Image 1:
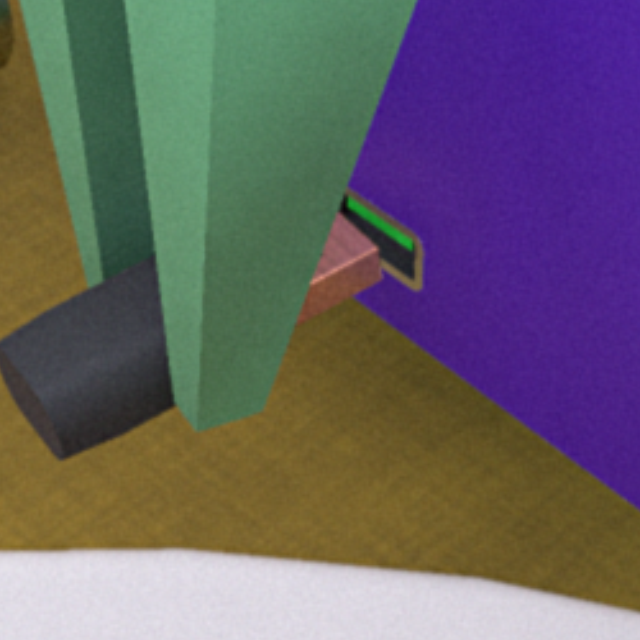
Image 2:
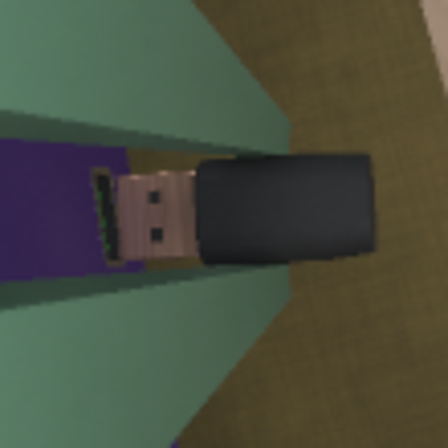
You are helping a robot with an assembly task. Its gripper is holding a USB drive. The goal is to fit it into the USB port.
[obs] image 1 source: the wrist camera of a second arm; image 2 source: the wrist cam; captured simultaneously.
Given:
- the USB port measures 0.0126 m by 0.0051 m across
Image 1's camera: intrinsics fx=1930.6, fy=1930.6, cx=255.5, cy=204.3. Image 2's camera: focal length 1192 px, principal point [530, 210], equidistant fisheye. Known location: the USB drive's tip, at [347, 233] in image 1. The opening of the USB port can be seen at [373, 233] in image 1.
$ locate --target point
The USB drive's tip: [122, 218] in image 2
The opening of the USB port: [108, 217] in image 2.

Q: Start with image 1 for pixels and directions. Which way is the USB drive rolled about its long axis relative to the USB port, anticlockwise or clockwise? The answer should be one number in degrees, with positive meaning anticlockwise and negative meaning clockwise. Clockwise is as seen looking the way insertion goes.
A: 1

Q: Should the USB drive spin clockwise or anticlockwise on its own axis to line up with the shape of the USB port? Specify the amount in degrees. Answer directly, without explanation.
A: Clockwise, 1°
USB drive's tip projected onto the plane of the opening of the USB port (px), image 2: [106, 222]
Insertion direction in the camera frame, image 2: [-0.98, 0.19, 0.09]
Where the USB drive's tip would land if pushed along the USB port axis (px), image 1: [368, 222]

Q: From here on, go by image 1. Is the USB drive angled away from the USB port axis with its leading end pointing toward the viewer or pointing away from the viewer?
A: Toward

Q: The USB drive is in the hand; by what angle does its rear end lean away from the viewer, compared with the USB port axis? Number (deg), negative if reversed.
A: 10
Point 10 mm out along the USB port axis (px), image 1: [296, 274]
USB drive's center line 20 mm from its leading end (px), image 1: [176, 323]
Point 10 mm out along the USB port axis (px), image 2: [169, 204]
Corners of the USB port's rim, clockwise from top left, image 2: [94, 173], [109, 175], [122, 259], [107, 260]

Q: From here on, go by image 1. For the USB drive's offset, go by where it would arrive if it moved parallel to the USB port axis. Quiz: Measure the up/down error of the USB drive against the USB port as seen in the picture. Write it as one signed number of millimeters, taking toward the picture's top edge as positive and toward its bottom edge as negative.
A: +1.2 mm

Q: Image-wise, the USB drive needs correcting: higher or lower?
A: Lower
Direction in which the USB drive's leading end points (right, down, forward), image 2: [-1.00, 0.06, -0.03]
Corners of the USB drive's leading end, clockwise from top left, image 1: [312, 186], [379, 246], [384, 280], [318, 220]

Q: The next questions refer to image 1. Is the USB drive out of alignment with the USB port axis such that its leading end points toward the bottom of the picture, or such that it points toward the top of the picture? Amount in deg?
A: 0°

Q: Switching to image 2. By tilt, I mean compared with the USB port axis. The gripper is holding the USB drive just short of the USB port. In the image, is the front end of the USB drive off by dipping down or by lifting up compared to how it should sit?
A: up
